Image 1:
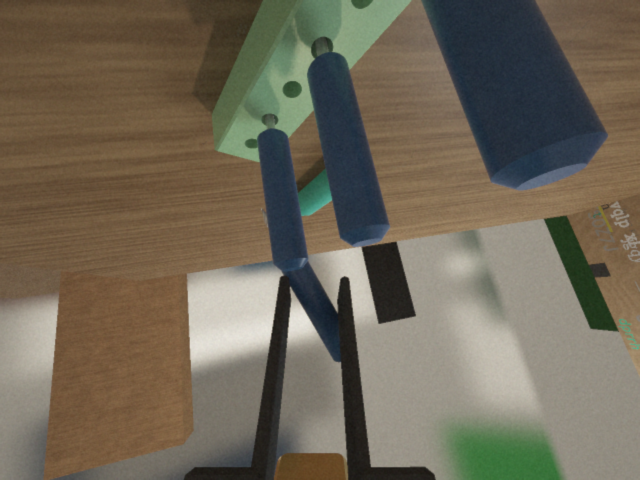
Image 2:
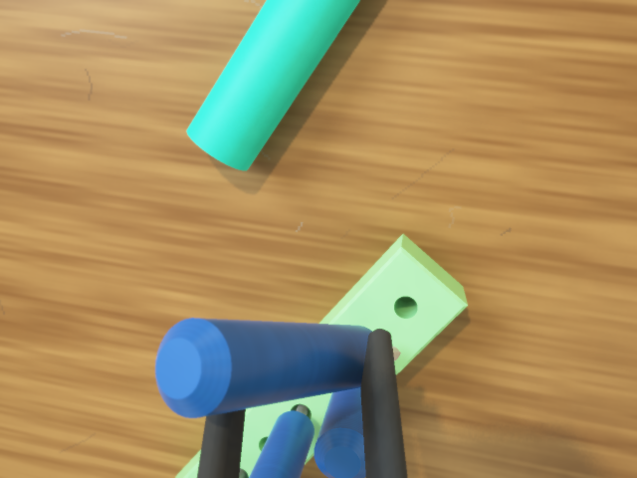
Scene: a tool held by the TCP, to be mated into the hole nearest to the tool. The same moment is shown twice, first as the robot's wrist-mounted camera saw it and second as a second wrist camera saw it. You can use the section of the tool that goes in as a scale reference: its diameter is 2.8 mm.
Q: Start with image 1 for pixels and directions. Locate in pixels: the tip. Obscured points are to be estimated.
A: (261, 208)

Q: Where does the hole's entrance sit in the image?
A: (252, 143)

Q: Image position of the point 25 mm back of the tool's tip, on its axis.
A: (298, 272)

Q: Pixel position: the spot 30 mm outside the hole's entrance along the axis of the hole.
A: (262, 222)

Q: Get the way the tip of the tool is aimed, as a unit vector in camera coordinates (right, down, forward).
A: [-0.48, -0.87, -0.13]

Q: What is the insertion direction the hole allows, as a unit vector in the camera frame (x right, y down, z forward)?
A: [-0.18, -0.96, 0.23]

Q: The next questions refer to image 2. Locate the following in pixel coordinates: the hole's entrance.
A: (405, 307)

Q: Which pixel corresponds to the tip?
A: (400, 353)

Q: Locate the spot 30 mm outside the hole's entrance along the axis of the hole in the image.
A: (401, 360)

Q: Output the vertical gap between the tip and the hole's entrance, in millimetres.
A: 25 mm

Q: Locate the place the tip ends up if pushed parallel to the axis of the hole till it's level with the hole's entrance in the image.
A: (403, 309)

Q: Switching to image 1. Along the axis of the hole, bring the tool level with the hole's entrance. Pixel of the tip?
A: (253, 142)

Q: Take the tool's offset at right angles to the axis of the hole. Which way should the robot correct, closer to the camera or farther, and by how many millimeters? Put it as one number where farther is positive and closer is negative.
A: +1 mm

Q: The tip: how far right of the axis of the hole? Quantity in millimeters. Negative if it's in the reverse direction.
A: 0

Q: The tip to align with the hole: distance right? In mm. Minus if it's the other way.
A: 0

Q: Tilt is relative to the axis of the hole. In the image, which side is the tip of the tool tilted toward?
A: Left

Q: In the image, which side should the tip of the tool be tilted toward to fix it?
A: Right

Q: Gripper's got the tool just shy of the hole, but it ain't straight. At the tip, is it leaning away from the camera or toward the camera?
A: Toward

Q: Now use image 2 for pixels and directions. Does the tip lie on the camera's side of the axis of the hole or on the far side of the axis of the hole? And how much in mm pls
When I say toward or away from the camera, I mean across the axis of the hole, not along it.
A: far side, 1 mm

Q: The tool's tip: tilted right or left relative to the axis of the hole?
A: right

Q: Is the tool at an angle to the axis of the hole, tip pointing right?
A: yes

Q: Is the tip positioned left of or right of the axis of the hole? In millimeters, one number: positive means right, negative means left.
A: 0

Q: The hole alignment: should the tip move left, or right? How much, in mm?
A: 0 mm
